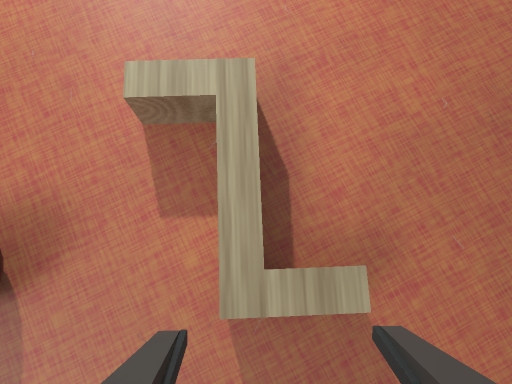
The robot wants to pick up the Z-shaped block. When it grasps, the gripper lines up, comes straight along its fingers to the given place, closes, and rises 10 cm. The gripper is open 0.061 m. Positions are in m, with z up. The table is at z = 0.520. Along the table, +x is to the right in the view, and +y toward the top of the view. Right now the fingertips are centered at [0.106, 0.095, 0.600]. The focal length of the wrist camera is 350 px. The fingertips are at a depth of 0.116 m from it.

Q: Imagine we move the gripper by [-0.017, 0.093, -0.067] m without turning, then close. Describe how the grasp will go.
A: It's held firmly, and lifts cleanly.

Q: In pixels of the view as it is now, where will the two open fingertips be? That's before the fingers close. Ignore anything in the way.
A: [185, 141] and [291, 140]

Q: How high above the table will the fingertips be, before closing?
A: 0.014 m

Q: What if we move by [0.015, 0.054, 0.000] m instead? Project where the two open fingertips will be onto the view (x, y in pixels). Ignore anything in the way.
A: [234, 177] and [400, 175]

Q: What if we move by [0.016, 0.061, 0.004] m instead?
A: [238, 154] and [407, 153]
